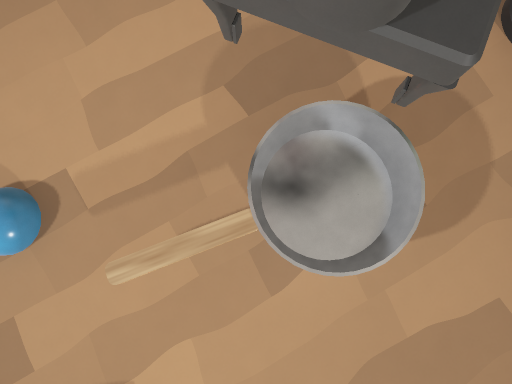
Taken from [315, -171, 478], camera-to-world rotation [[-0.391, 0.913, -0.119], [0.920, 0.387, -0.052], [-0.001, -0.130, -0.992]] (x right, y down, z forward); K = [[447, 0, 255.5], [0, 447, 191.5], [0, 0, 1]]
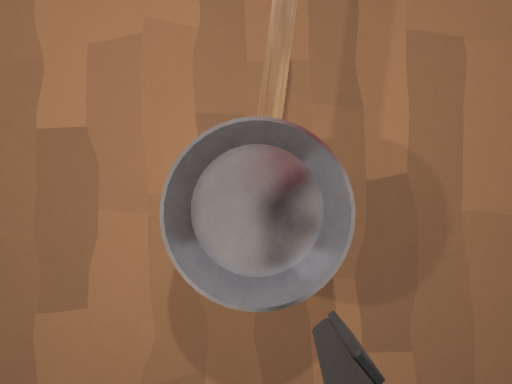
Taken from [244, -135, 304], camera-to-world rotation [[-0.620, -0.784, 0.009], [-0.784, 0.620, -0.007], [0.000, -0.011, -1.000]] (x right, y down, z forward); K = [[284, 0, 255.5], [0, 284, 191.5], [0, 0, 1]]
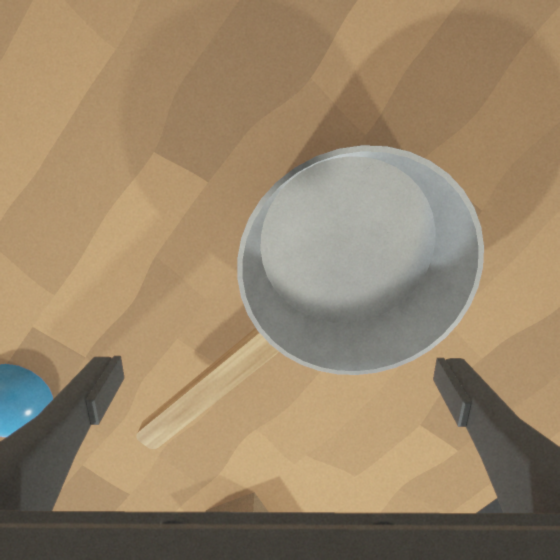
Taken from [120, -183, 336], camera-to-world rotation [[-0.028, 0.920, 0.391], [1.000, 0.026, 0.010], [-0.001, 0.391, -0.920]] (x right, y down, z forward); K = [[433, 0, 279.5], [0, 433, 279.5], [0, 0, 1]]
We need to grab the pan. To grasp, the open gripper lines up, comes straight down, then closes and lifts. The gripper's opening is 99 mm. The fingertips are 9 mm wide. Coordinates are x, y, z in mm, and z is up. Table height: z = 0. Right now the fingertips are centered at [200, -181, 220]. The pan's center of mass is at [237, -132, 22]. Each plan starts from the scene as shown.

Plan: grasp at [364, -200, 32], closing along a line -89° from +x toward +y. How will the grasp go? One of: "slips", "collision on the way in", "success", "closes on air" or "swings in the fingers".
collision on the way in

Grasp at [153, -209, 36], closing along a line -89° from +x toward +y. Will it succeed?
No
